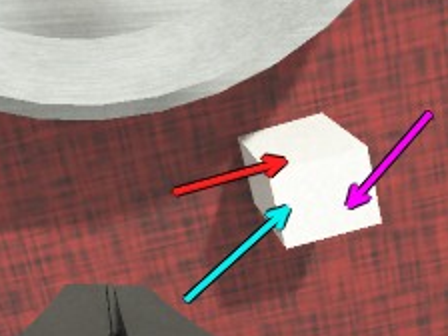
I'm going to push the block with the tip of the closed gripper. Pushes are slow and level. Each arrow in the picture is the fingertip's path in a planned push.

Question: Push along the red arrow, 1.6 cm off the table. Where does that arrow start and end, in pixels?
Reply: From [175, 191] to [282, 161]

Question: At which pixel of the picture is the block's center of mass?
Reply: [305, 176]

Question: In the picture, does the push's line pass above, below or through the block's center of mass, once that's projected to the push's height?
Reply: Above it

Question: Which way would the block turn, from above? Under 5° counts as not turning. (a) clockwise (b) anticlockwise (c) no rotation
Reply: a
